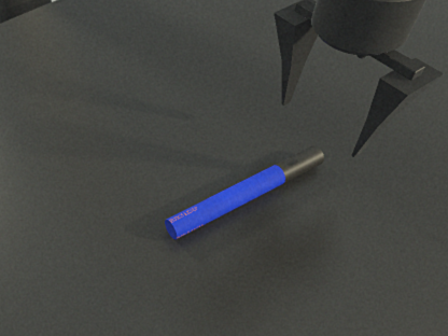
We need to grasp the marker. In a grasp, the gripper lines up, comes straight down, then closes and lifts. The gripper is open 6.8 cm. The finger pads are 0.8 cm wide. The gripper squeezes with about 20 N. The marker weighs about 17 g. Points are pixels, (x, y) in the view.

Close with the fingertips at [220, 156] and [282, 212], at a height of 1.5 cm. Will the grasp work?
No.
